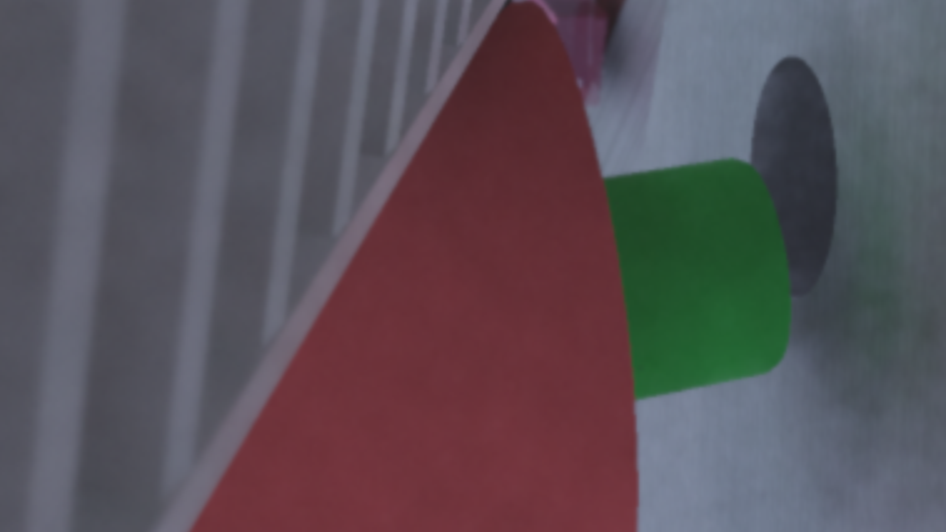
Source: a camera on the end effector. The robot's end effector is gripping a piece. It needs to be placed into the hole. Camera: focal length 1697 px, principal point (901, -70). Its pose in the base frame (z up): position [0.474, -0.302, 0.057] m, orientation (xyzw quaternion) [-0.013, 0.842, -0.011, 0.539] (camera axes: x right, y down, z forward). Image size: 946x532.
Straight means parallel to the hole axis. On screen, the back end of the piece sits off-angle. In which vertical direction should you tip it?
Up
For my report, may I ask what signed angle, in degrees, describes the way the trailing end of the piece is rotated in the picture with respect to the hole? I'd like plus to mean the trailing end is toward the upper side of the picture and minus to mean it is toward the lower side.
-7°
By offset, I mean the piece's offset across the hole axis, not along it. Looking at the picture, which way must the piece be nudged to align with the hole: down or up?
Up
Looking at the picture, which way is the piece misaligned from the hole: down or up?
Down
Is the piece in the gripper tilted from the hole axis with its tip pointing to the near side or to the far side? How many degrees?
near side, 3 deg
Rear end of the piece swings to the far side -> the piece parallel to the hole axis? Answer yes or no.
no
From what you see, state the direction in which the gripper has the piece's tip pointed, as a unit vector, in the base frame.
[-0.03, -0.13, -0.99]
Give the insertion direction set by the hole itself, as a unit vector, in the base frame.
[0.00, 0.00, -1.00]
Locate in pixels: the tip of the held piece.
(756, 263)
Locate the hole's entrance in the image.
(790, 175)
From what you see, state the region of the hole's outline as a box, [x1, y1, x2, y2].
[750, 55, 837, 297]
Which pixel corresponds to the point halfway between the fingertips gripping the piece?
(408, 291)
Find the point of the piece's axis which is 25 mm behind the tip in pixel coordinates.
(371, 332)
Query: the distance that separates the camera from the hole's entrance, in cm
11.8 cm
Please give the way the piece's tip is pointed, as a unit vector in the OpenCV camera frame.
[0.92, -0.10, 0.39]
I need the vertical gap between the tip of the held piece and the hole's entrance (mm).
2.7 mm
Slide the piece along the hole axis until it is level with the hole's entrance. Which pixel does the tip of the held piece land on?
(794, 261)
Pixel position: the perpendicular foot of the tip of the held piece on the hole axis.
(753, 176)
